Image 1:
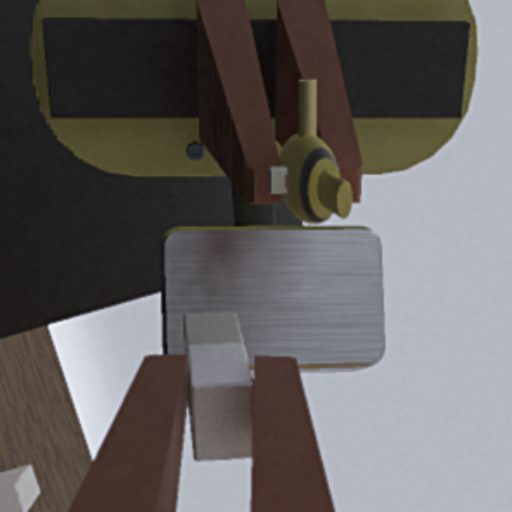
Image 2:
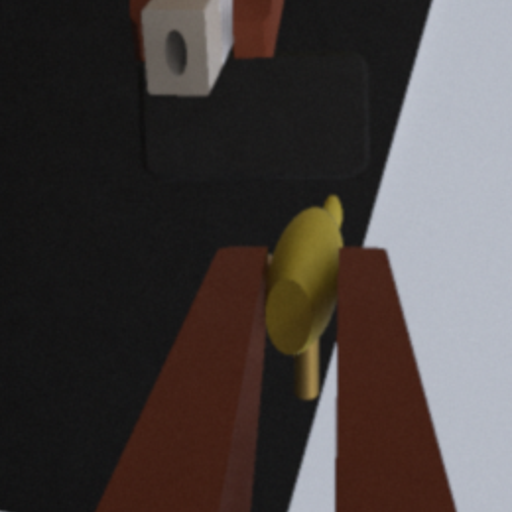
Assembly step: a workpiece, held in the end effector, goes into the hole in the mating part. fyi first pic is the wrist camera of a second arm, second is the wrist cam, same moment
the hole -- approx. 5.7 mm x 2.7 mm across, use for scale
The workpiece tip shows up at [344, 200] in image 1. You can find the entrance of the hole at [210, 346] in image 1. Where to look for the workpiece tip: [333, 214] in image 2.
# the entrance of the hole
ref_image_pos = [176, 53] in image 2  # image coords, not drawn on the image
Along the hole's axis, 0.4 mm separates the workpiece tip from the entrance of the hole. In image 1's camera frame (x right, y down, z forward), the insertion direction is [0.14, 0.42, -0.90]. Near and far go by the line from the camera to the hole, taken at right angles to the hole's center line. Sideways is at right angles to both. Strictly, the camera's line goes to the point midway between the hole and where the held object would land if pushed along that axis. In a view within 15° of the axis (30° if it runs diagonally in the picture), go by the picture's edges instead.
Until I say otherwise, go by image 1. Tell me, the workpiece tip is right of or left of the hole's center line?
Right

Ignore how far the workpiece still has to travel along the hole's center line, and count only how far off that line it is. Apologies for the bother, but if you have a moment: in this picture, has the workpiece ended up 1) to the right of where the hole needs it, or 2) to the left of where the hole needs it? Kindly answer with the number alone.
1

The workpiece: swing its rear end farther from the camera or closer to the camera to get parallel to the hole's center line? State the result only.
Closer

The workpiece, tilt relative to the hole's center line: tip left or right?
Right

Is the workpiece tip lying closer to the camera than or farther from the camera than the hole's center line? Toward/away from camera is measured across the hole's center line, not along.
Closer

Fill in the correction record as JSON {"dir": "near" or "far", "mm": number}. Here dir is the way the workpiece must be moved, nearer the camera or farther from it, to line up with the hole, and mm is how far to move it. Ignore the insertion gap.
{"dir": "far", "mm": 12.7}
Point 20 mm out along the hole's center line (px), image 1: [202, 299]
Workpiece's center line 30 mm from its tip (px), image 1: [293, 170]
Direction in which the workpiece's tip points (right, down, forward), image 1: [0.23, 0.33, -0.91]
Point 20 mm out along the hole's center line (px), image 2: [141, 109]
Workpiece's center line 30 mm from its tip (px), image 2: [290, 313]
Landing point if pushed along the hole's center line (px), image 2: [333, 212]
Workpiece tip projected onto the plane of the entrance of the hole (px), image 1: [345, 201]

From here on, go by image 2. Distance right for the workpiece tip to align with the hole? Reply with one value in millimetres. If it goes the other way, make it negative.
-24.6
